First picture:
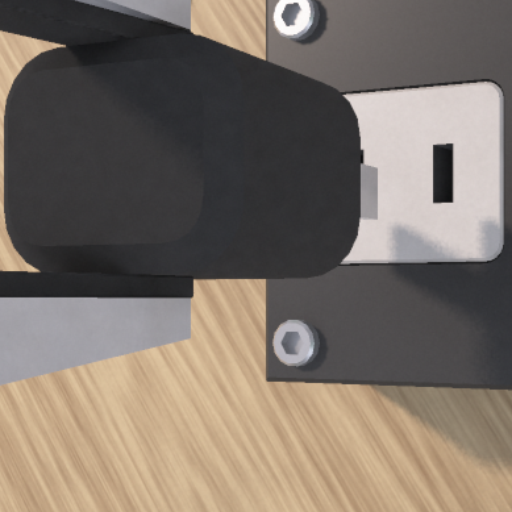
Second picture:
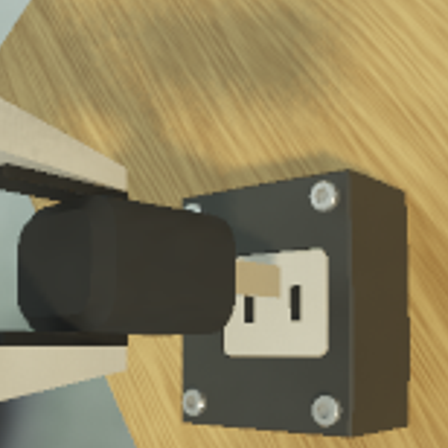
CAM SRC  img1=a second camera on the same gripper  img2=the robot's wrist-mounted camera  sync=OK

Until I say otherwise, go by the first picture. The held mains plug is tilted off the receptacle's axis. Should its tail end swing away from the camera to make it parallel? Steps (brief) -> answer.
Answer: Tip at (325,196)
30 mm back along its center line: (207,174)
If it were straight, that would be at (195,174)
The difference has a component of 10.8 px towards the camera
At about 8.15 px/mm, that's 10.8 / 8.15 = 1.3 mm
Its tail end leans asin(1.3 / 30) = 2° that way, so its tip points away from the camera
Final answer: yes
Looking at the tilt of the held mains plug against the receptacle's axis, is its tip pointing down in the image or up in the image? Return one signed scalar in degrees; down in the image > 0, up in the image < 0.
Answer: +1
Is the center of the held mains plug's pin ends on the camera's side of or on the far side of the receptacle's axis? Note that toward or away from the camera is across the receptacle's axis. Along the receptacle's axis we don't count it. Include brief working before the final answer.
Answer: The first picture: tip at (325,196), receptacle at (397,175)
The second picture: tip at (254,284), receptacle at (271,304)
Let g be the gap along the axis, d the offset away from the first picture's camera, and s the offset downward in the first picture
s ≈ 4.3 mm
In the first picture it looks 8.2 mm out along the axis: 0.41 g + 0.91 d - 0.03 s = 8.2
In the second picture it looks 3.8 mm out along the axis: 0.59 g - 0.8 d - 0.09 s = 3.8
Solving: g = 12.1 mm, d = 3.7 mm
Final answer: far side
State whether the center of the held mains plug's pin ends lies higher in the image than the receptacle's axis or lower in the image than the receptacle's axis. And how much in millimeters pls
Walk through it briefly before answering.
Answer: Tip at (325,196), receptacle at (397,175)
Gap along the axis ≈ 12.1 mm
Pushed straight in, it lands at (366,203)
Its miss has a component of 32.6 px down in the image
Scale that way ≈ 7.6 px/mm
Offset = 32.6 / 7.6 = 4.3 mm
Final answer: lower, 4.3 mm
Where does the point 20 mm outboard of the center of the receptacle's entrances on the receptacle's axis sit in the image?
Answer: (330,160)
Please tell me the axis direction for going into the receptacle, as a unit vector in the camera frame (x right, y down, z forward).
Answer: [0.49, 0.00, 0.87]
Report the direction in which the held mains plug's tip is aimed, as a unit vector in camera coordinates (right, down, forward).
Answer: [0.45, 0.00, 0.89]
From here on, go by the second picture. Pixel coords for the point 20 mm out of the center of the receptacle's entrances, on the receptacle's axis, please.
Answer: (212,299)
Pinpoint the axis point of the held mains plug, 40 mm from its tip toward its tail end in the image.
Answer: (97,269)
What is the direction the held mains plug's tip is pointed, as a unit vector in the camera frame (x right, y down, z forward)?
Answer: [0.73, 0.00, 0.69]
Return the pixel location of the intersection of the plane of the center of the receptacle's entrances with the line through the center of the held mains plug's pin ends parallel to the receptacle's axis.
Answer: (288,288)
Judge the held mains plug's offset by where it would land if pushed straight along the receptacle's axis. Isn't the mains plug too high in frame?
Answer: Yes
